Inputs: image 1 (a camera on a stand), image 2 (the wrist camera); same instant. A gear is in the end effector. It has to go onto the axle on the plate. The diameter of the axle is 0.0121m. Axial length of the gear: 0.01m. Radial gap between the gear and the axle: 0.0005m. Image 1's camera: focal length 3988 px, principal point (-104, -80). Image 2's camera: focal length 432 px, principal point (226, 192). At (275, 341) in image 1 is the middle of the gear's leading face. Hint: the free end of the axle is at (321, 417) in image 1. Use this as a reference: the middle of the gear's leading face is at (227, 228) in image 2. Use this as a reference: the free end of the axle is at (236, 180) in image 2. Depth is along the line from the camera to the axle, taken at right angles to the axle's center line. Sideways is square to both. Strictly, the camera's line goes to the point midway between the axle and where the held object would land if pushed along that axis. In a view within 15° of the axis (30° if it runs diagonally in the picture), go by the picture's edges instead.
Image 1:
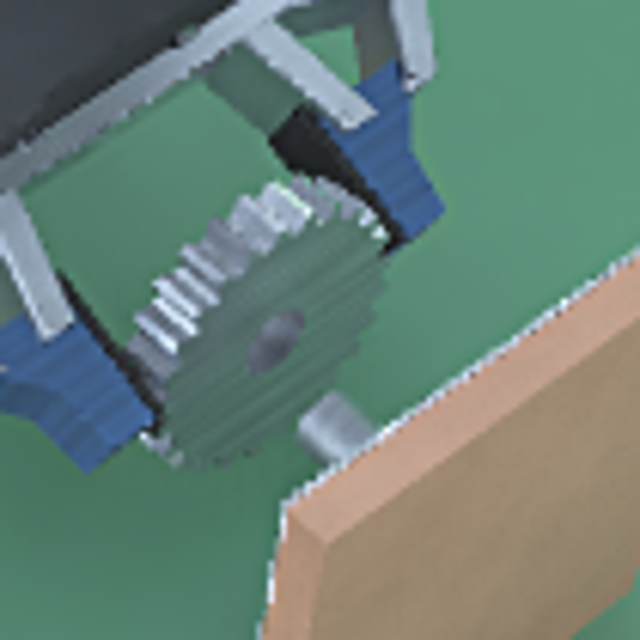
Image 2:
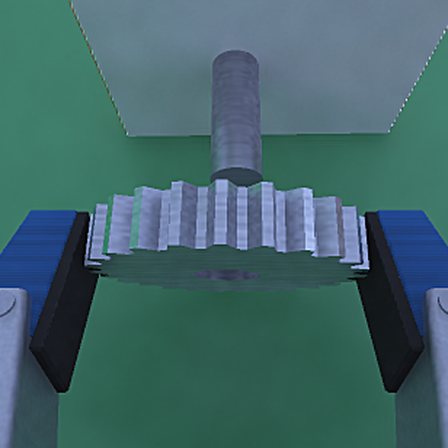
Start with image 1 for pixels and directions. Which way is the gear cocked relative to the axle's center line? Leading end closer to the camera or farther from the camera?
Closer
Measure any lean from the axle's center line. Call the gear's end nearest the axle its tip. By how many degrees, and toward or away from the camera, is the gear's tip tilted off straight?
5.2 degrees, toward the camera.
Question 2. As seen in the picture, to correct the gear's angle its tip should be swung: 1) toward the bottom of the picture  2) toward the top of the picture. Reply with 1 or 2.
1
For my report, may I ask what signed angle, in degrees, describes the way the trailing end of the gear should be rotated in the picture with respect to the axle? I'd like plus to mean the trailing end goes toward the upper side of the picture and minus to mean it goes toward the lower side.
+1.9°
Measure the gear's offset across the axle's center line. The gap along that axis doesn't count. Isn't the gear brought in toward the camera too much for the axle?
Yes
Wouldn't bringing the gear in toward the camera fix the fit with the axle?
No
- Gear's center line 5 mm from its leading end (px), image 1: (254, 324)
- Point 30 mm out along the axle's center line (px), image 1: (196, 304)
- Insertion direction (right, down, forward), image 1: [0.65, 0.57, -0.51]
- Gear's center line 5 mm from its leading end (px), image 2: (227, 252)
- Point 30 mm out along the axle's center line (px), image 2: (237, 314)
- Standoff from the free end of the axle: 14 mm
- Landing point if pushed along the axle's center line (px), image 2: (227, 169)
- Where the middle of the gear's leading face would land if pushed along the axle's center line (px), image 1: (332, 393)
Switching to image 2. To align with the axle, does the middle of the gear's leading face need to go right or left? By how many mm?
Right, 2 mm
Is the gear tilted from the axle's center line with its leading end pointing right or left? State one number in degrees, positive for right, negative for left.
1.1
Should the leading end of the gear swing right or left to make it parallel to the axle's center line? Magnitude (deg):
Left, 1.1 deg
